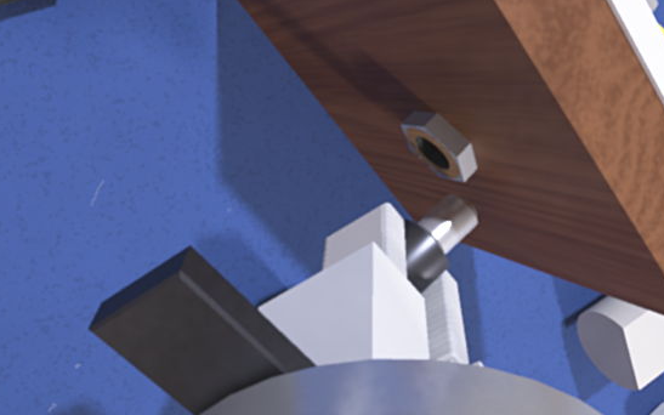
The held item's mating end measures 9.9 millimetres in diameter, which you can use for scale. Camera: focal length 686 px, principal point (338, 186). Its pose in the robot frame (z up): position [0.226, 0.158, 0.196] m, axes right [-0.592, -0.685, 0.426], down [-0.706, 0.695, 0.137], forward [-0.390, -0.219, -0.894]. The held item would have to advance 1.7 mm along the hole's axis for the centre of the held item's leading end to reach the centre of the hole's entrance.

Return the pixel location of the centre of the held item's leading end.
(466, 206)
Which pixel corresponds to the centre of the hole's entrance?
(432, 153)
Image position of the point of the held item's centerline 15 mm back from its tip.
(422, 246)
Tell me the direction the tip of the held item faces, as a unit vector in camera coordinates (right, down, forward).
[0.74, -0.63, 0.24]
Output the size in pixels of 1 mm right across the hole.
4.3
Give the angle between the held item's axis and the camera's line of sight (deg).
70
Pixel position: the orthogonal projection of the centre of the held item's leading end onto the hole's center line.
(427, 158)
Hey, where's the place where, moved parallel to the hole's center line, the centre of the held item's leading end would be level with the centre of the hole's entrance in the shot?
(470, 201)
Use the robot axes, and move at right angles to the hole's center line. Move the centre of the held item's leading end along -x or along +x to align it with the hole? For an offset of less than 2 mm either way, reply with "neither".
+x
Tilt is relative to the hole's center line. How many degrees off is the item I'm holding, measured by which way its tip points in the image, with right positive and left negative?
4°
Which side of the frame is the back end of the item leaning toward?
Left
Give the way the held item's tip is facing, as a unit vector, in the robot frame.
[-0.08, -1.00, 0.01]
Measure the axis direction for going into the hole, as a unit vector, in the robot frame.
[0.00, -1.00, 0.00]
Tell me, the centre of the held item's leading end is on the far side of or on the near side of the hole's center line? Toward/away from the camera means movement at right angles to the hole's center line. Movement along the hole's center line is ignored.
far side
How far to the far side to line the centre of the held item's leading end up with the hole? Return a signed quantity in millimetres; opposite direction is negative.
-6.8
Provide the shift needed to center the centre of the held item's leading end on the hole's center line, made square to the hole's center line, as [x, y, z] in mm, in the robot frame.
[15.8, 0.0, -1.3]
